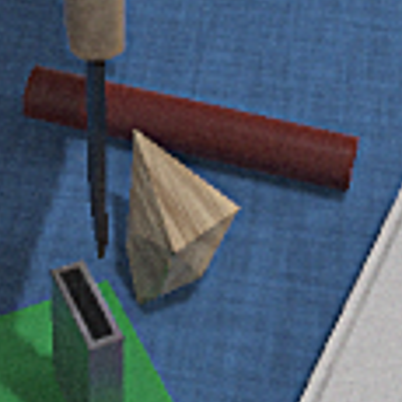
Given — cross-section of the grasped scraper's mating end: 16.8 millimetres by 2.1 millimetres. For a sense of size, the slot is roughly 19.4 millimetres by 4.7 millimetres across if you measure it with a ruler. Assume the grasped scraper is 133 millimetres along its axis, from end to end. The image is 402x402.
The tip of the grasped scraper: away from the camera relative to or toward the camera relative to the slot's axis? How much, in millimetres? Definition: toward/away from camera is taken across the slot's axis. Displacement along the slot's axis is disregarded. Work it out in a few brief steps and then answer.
Bottom at (98, 246), slot at (86, 302)
Gap along the axis ≈ 16.3 mm
Pushed straight in, it lands at (98, 295)
Its miss has a component of 7.2 px away from the camera
Scale that way ≈ 3.73 px/mm
Offset = 7.2 / 3.73 = 1.9 mm
Final answer: away, 1.9 mm
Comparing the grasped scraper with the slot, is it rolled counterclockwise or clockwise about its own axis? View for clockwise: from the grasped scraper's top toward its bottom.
clockwise
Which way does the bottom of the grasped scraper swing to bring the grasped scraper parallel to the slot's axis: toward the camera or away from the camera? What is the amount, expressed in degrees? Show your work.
If it were straight, the grasped scraper would be seen about 40° from end-on
It's seen about 49° from end-on
Its top leans 49 - 40 = 9° away from the camera, so its bottom points toward the camera
Final answer: away, 9°
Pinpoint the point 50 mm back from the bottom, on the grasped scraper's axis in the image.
(94, 44)
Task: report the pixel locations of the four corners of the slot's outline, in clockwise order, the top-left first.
(59, 272), (79, 266), (114, 333), (93, 340)
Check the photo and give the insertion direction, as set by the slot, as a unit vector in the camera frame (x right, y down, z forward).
[0.01, 0.76, 0.65]
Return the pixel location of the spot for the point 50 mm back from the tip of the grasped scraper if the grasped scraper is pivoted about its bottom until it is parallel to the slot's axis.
(98, 68)
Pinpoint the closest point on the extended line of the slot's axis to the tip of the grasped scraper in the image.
(85, 253)
